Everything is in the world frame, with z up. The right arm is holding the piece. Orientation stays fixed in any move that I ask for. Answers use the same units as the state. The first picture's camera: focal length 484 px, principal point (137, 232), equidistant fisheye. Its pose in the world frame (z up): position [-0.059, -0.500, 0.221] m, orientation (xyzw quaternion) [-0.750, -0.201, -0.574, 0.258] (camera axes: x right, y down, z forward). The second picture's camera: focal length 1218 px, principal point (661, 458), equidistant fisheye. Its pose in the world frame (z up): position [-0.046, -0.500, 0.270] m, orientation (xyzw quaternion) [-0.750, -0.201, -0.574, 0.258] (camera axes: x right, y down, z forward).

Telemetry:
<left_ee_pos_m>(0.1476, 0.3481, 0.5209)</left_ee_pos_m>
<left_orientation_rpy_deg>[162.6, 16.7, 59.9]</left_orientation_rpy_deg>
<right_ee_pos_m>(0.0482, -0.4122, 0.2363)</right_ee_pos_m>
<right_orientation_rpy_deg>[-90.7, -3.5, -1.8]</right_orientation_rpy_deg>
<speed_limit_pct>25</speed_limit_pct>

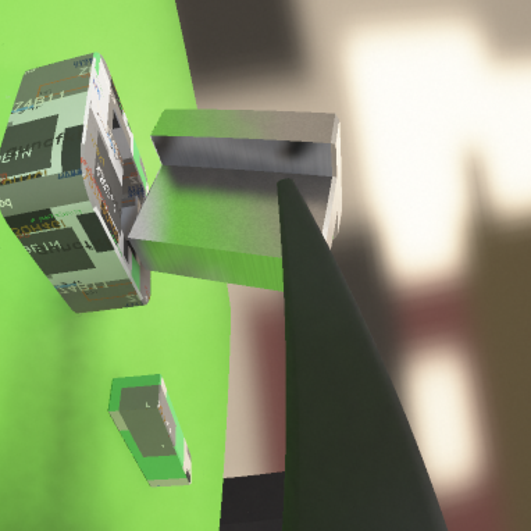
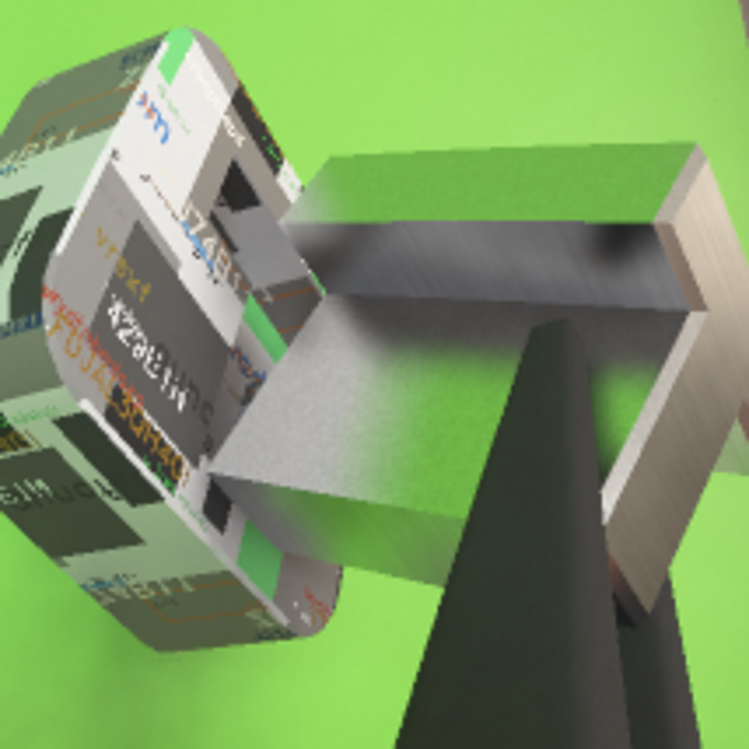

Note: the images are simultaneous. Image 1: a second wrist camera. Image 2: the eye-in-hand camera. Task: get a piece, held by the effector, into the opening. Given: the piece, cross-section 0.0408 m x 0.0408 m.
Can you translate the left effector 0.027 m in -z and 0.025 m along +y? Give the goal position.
(0.1476, 0.3731, 0.4939)
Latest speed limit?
25%
